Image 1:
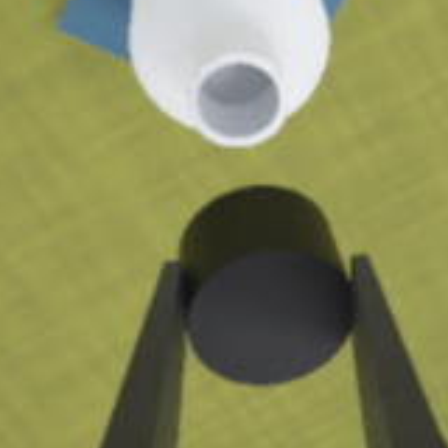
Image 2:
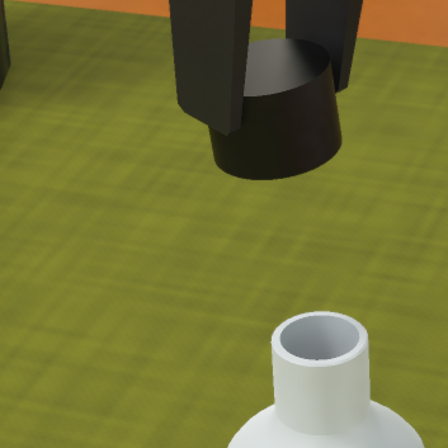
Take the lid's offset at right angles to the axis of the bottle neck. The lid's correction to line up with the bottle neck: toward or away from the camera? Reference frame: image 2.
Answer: Toward
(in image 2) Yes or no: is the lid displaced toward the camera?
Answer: No
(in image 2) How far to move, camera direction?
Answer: 6 mm toward the camera.
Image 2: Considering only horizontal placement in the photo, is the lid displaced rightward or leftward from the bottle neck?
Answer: It's displaced leftward.
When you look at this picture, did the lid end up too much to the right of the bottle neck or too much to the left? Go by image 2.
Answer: left
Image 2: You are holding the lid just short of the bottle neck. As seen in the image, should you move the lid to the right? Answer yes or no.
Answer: Yes
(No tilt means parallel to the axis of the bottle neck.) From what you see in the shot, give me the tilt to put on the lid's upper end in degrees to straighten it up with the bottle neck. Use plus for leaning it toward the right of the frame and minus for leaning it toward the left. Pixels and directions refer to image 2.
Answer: 6°
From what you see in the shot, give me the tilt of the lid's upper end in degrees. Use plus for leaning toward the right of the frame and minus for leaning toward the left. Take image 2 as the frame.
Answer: -6°
